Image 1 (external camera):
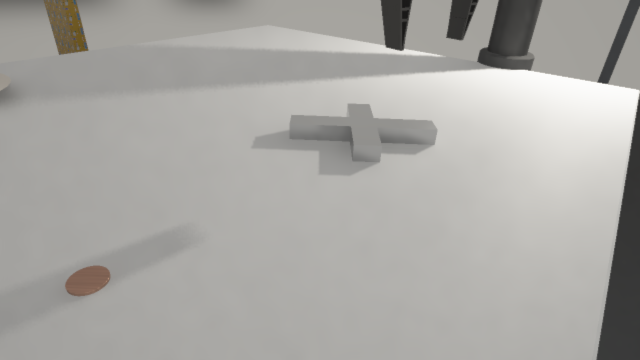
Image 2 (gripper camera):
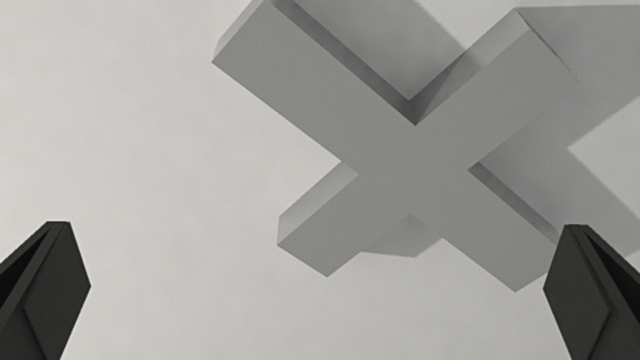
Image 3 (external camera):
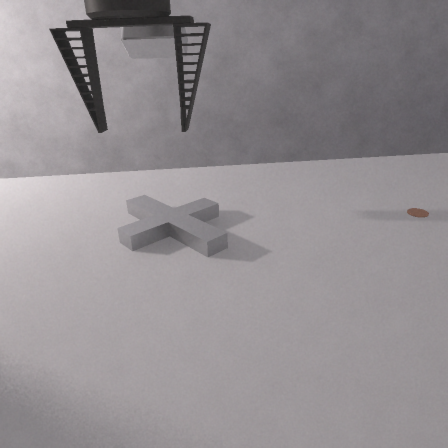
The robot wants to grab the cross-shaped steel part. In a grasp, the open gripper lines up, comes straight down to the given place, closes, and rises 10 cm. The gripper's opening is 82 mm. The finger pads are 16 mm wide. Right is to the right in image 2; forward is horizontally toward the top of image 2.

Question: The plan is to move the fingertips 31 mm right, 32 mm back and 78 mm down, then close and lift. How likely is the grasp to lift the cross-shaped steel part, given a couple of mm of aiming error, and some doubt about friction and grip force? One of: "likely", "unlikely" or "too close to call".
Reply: too close to call

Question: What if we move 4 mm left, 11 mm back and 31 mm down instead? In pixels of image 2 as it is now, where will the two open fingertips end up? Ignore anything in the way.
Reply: [120, 196] and [479, 199]

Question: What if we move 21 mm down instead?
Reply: [115, 182] and [519, 185]

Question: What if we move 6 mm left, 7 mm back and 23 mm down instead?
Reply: [100, 202] and [483, 205]
